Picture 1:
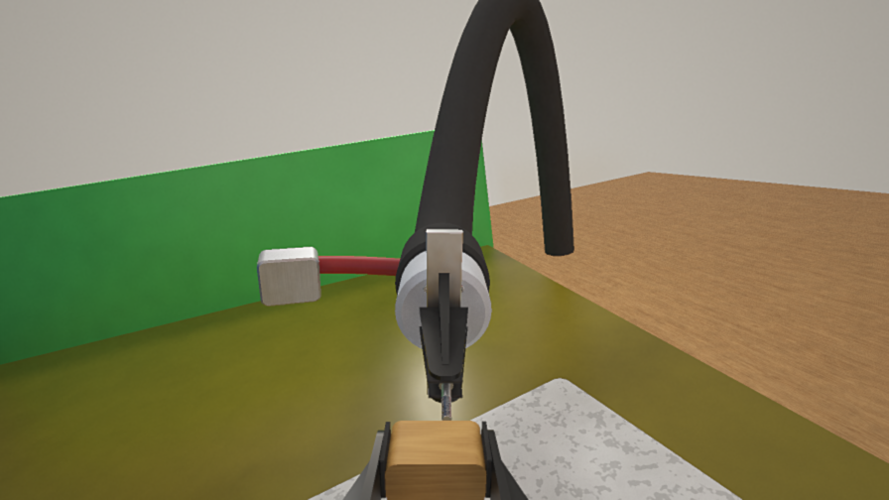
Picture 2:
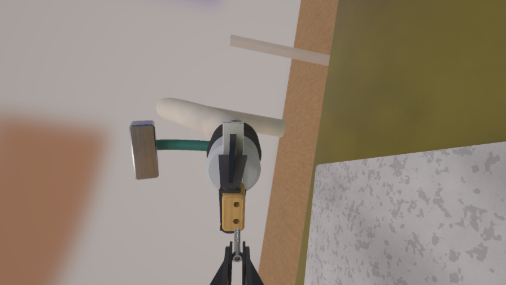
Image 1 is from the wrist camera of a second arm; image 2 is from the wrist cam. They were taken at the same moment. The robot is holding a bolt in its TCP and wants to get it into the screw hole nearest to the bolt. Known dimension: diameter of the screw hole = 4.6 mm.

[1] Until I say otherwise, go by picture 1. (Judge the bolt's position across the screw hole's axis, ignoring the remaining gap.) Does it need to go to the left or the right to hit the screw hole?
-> right

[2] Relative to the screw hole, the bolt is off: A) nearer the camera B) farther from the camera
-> B

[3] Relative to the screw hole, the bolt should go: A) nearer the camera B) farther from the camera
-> A
